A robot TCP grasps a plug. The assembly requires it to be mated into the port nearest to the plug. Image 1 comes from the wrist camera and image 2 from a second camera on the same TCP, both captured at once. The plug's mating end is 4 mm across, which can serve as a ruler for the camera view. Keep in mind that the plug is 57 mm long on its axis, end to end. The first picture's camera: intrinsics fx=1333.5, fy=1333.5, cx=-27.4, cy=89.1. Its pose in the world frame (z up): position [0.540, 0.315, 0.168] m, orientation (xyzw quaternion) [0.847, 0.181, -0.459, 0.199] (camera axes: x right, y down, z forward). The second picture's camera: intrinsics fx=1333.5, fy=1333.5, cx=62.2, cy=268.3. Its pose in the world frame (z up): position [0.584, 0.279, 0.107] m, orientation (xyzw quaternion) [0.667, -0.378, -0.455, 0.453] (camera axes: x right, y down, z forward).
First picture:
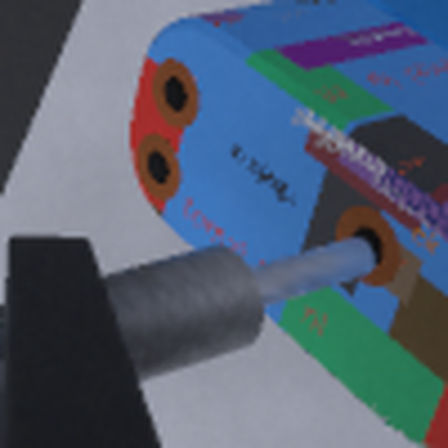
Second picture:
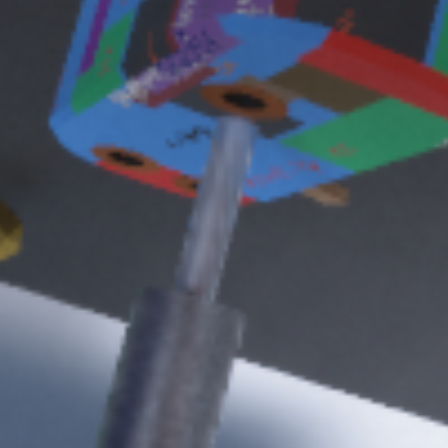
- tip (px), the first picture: (363, 254)
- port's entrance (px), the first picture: (367, 245)
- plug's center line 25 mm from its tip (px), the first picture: (169, 313)
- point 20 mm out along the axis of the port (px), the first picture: (223, 292)
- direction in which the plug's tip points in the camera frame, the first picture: [0.87, -0.16, 0.47]
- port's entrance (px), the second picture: (244, 100)
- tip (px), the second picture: (239, 118)
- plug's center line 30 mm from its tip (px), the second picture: (158, 431)
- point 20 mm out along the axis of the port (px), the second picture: (192, 301)
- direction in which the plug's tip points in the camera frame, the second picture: [0.26, -0.95, 0.14]
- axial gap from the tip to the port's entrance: 2.4 mm
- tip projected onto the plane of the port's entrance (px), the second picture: (245, 95)
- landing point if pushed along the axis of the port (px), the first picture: (380, 249)

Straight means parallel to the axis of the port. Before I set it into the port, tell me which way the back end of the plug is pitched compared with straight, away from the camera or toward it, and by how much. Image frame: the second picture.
Away from the camera by 2°

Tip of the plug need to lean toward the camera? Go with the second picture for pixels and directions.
No

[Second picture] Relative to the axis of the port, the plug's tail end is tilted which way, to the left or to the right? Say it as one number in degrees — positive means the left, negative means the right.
0

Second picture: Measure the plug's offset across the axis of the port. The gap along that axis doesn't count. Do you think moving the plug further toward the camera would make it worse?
Yes

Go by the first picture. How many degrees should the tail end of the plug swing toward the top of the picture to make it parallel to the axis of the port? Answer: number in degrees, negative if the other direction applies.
-1

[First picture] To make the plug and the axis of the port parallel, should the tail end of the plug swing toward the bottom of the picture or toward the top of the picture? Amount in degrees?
down, 1 deg
